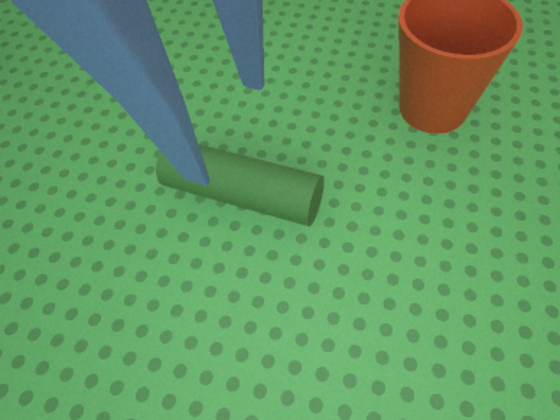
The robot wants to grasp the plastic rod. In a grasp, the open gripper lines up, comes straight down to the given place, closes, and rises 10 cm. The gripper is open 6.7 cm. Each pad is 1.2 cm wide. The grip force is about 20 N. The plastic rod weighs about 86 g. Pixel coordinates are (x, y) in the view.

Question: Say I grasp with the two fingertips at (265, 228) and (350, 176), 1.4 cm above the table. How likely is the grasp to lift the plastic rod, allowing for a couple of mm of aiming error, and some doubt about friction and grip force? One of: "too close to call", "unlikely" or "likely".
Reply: too close to call
